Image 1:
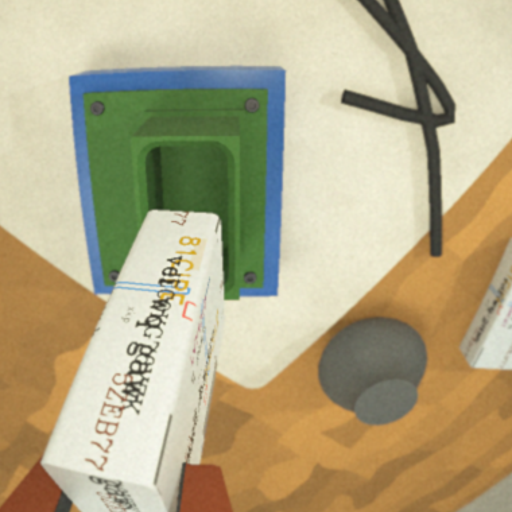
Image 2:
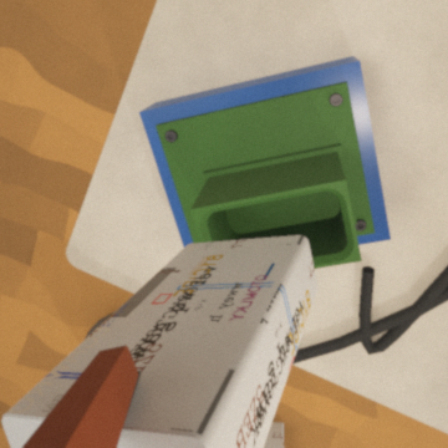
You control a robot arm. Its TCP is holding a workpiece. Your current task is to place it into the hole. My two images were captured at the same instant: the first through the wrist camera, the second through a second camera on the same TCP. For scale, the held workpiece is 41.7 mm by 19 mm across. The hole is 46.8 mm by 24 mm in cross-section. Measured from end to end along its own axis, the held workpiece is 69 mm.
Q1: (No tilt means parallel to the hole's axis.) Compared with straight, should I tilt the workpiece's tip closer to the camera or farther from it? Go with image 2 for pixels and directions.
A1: Closer to the camera.
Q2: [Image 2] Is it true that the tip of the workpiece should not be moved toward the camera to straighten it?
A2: No
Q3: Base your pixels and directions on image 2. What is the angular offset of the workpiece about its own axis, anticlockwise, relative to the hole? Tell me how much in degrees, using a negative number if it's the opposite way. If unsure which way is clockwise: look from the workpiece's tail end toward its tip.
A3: 0
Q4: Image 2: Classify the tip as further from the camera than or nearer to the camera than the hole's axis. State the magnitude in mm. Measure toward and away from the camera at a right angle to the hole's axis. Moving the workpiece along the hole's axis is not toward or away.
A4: further, 4 mm
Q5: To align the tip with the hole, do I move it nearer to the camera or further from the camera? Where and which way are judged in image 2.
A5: nearer
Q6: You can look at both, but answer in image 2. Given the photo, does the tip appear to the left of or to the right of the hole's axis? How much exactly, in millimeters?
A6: left, 7 mm
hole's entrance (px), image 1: (187, 224)
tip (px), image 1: (188, 273)
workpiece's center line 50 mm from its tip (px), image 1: (144, 434)
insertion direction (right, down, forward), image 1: [-0.01, -0.37, 0.93]
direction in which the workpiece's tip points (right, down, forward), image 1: [0.10, -0.56, 0.82]
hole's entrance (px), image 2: (276, 235)
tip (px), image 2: (249, 267)
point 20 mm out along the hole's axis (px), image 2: (273, 268)
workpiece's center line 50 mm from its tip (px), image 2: (166, 387)
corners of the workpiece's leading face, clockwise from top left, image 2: (184, 243), (307, 234), (319, 292), (198, 296)
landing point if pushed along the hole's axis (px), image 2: (253, 242)
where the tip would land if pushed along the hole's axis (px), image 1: (193, 249)
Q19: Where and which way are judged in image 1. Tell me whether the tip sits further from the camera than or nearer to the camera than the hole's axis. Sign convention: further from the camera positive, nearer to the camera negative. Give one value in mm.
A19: +8
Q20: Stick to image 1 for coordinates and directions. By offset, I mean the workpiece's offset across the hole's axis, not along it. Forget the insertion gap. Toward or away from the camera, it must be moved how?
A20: Toward the camera
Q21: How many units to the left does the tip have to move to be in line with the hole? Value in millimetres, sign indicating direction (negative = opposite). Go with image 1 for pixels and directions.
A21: +3
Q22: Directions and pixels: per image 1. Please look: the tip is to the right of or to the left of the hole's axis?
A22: right
